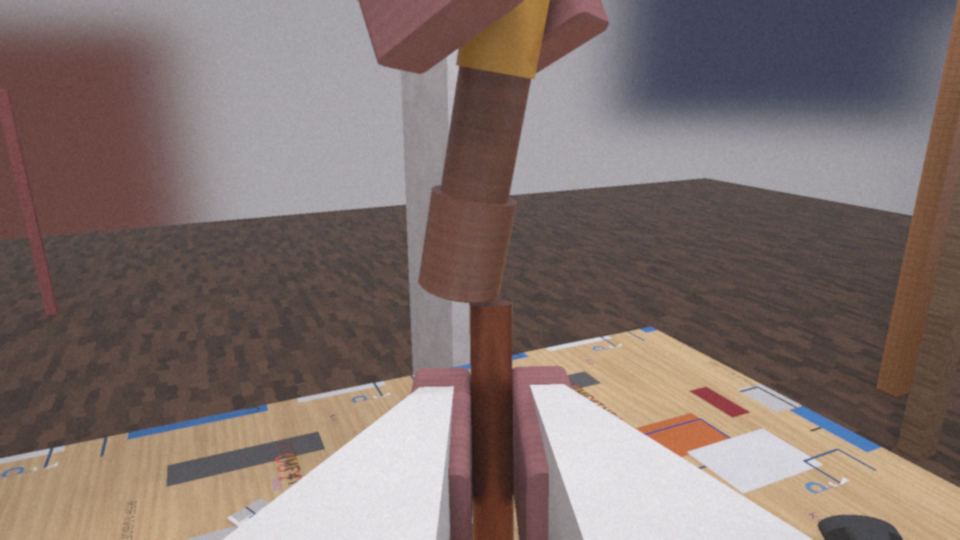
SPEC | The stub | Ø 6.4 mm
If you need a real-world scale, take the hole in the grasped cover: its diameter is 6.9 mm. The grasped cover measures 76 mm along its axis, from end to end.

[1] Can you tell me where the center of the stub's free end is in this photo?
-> (490, 302)

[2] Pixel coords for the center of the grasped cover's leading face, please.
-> (458, 288)

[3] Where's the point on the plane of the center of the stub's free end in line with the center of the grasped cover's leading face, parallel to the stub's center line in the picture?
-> (458, 301)

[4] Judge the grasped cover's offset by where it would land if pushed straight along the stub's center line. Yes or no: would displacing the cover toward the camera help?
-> Yes

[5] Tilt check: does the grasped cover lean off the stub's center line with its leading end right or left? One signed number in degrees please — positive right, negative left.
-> -10

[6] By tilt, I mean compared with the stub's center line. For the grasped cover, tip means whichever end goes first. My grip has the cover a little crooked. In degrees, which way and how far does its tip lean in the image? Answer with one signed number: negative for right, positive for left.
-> 10°

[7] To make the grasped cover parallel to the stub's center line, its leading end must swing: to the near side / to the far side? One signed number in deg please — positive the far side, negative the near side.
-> -11
